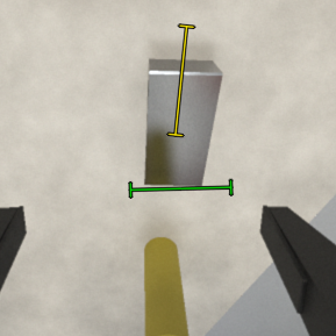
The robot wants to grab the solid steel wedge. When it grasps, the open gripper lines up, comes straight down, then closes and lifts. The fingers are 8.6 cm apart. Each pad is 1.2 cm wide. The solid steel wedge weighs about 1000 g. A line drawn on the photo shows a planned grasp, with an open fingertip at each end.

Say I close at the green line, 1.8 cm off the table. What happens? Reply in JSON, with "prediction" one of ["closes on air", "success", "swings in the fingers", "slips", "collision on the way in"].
{"prediction": "closes on air"}
